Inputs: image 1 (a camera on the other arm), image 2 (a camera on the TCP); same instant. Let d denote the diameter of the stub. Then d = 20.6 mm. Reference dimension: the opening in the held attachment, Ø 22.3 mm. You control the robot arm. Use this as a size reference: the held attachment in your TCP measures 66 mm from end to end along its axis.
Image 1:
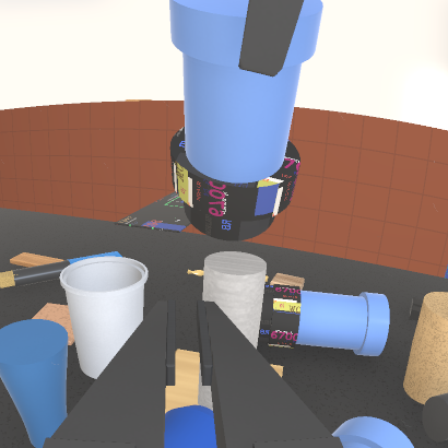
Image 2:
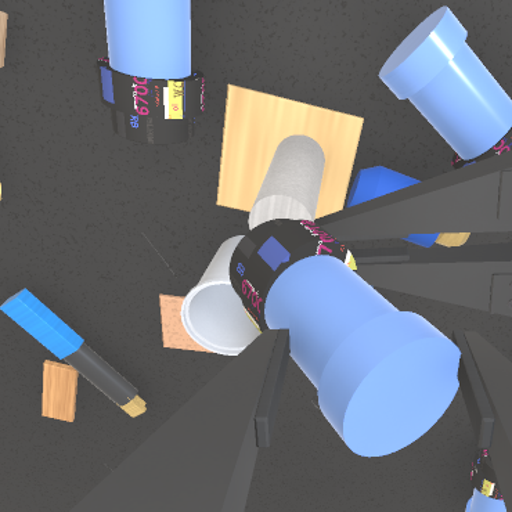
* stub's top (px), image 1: [235, 262]
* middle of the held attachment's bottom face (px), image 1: [230, 205]
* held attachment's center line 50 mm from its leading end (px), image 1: [242, 58]
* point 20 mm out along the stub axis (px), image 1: [239, 203]
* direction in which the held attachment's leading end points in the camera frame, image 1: [0.02, 0.53, 0.85]
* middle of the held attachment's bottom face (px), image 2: [275, 263]
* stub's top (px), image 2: [280, 224]
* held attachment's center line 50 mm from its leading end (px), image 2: [365, 357]
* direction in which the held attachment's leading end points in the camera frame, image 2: [-0.55, -0.49, 0.67]
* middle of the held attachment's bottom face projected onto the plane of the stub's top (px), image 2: [283, 233]
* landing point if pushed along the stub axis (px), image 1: [226, 262]
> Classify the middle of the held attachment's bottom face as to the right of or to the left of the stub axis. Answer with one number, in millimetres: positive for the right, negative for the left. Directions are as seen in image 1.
-2.9
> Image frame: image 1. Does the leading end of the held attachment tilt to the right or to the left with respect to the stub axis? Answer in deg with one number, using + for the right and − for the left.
-1.7
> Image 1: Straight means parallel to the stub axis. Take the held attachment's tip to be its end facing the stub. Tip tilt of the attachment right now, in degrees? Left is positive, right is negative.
+1.7°
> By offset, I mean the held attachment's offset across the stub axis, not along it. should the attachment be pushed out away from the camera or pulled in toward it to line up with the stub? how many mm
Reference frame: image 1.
pushed out away from the camera, 0.9 mm
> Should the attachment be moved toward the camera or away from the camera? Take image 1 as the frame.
away from the camera
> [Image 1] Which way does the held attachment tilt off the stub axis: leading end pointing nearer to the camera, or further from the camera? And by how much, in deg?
further, 32.7°
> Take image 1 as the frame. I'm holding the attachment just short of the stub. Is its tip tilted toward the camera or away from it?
Away from the camera.
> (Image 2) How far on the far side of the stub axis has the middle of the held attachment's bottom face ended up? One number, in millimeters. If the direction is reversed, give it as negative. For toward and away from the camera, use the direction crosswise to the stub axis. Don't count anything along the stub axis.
2.6
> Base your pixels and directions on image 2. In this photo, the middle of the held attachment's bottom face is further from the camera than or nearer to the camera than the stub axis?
further
